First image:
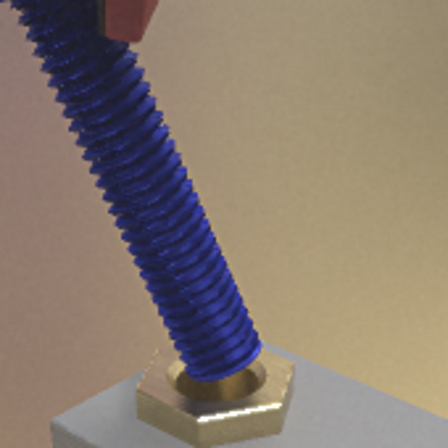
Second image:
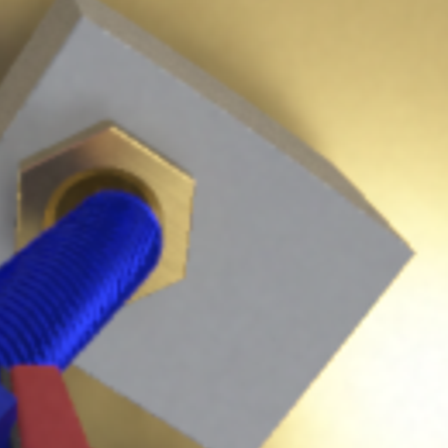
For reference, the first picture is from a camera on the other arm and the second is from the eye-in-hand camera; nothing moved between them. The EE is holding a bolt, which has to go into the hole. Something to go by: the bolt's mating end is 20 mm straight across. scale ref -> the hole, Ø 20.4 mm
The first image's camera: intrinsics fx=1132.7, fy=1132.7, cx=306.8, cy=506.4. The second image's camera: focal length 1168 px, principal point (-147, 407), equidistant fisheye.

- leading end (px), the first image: (225, 360)
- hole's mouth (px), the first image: (216, 375)
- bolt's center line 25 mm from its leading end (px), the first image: (183, 269)
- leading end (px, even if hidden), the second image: (117, 237)
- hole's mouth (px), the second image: (104, 225)
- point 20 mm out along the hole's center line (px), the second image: (110, 257)
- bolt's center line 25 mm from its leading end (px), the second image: (75, 277)
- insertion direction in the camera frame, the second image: [0.14, -0.44, 0.89]
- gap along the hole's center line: 4.8 mm
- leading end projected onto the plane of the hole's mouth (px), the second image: (115, 230)
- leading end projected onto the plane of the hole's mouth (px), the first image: (225, 377)

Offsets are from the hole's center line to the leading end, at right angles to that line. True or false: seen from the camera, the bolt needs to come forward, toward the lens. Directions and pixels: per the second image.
True

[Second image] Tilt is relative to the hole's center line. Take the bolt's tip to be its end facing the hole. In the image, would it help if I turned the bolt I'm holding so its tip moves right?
No

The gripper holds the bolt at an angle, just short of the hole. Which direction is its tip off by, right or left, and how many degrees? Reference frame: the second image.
Right, 21 degrees
